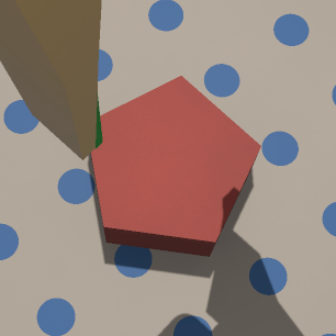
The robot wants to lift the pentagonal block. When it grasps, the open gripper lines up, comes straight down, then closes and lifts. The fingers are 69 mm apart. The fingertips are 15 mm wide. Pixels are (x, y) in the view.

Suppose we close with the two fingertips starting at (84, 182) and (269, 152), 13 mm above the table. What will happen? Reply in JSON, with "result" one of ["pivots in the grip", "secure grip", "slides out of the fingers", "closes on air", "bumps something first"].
{"result": "secure grip"}
